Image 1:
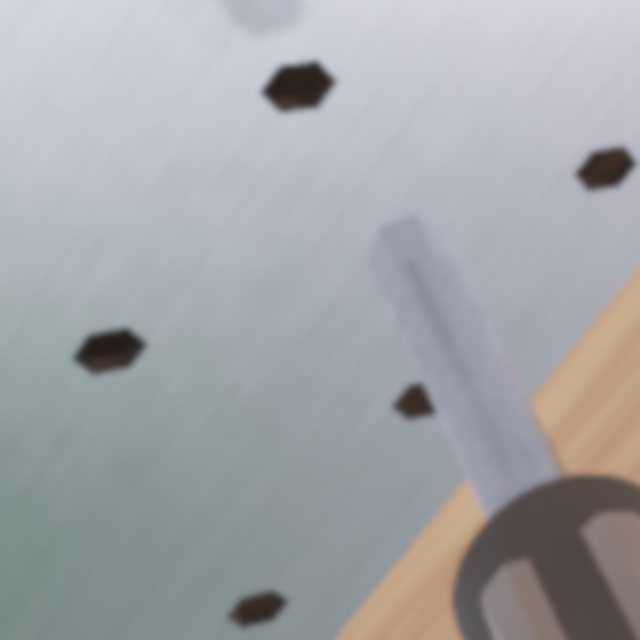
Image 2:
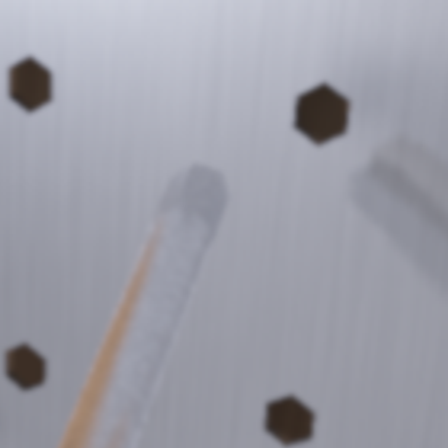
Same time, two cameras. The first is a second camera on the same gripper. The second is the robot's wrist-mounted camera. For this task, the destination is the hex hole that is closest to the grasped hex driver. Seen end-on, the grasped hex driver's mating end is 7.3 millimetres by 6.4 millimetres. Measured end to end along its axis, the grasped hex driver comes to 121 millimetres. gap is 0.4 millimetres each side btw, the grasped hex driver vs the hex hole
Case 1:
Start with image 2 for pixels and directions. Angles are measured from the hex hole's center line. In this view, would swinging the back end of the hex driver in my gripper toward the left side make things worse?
No
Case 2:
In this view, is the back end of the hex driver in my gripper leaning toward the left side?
No
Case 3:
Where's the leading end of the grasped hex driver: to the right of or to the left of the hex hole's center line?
left
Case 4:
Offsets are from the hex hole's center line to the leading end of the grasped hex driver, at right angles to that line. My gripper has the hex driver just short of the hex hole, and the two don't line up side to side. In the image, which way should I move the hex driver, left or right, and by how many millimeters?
Right, 5 mm
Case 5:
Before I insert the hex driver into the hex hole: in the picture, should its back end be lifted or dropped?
Lifted
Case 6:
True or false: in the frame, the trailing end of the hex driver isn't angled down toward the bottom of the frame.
False
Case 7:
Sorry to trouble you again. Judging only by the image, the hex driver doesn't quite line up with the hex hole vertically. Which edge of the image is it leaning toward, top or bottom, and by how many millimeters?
Bottom, 3 mm
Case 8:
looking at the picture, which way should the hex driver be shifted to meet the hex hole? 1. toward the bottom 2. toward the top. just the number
2
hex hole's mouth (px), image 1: (298, 87)
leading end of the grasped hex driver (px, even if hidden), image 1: (403, 245)
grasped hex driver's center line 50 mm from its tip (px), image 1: (531, 504)
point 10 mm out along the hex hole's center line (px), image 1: (316, 149)
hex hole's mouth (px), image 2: (321, 114)
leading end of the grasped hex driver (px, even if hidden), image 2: (200, 186)
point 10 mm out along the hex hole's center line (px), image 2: (291, 134)
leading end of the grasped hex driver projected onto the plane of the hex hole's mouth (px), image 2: (283, 132)
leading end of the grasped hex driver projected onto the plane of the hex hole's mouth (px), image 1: (350, 79)
